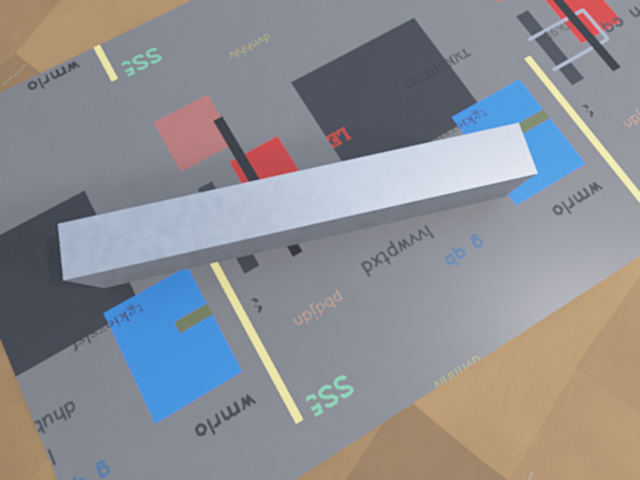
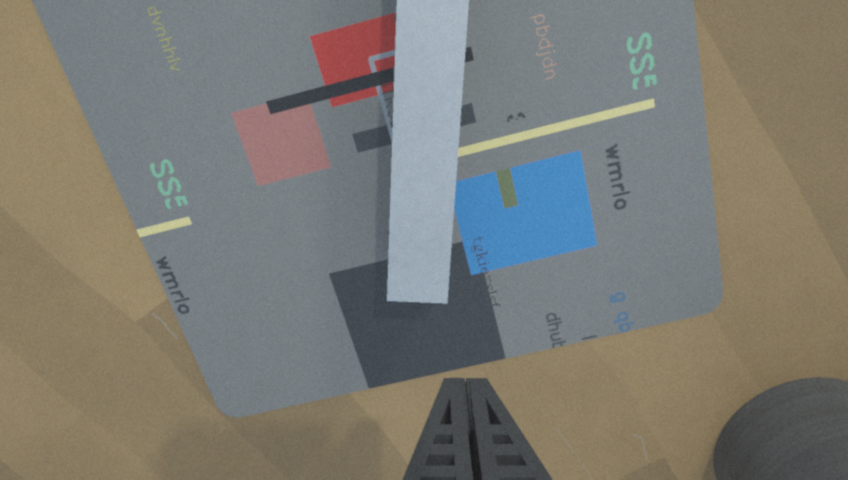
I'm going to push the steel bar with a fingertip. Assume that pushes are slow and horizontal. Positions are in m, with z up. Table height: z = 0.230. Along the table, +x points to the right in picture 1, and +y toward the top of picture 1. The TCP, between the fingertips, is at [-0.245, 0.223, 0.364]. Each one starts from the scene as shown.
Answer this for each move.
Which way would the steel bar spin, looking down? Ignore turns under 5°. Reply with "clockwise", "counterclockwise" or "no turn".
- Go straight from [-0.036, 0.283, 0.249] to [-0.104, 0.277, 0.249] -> no turn
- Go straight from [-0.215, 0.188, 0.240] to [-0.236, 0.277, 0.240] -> clockwise
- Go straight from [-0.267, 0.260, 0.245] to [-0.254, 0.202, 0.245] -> counterclockwise
